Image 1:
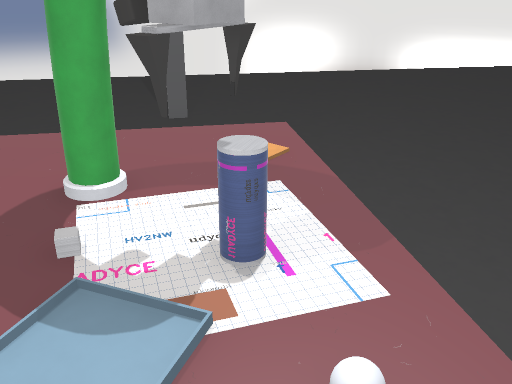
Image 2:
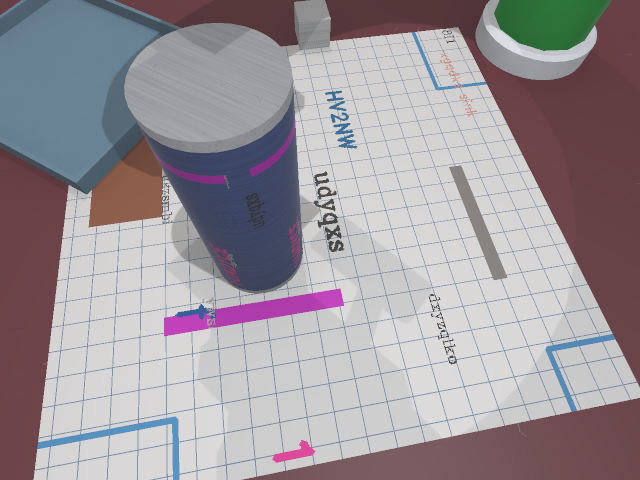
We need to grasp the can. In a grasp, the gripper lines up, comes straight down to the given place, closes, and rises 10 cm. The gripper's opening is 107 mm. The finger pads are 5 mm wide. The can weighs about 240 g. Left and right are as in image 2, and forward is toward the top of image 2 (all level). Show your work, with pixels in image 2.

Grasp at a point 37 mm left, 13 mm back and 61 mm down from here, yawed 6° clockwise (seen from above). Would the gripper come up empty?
Open fingertips: [104, 13] and [258, 154]
Their height above the table: 110 mm
Way in: a finger hits the can at [257, 104].
Answer: Yes
